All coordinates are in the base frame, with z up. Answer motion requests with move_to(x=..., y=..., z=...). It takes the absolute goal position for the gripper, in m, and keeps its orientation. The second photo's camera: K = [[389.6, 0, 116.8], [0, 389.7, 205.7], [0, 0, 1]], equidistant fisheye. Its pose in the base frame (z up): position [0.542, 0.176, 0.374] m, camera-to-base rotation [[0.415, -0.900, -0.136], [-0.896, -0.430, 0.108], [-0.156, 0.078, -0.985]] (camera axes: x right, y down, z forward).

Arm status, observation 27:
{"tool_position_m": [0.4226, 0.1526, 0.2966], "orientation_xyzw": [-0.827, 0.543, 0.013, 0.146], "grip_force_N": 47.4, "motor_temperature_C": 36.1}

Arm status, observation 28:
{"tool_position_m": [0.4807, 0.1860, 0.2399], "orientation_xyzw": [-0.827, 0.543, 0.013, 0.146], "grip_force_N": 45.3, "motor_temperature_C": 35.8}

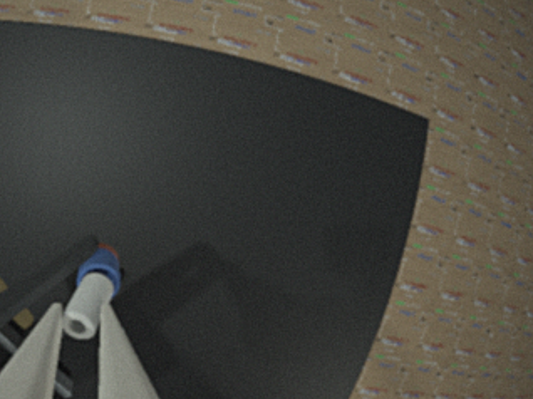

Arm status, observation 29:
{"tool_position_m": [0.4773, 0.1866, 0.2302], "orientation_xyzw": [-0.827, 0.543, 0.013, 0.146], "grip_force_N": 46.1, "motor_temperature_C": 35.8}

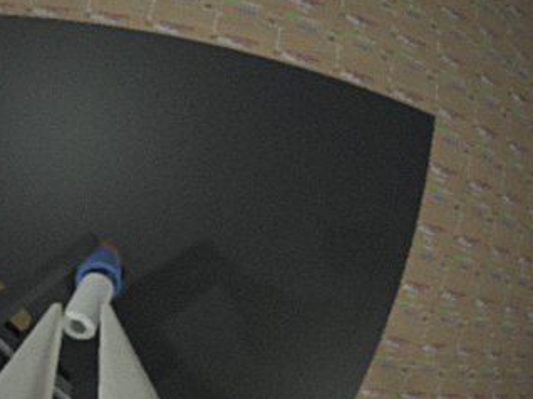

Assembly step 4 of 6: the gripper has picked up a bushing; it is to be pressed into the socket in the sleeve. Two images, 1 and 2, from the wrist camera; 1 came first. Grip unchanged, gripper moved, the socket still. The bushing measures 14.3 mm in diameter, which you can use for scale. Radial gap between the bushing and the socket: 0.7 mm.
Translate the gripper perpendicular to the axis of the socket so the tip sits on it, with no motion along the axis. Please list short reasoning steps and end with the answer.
Now at [0.4773, 0.1866, 0.2302]
Move by [-0.0033, -0.0015, -0.0008]
x: 0.4773 - 0.0033 = 0.4740
y: 0.1866 - 0.0015 = 0.1851
z: 0.2302 - 0.0008 = 0.2294
=> move_to(x=0.4740, y=0.1851, z=0.2294)
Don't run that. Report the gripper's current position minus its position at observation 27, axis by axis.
[0.0547, 0.0340, -0.0664]
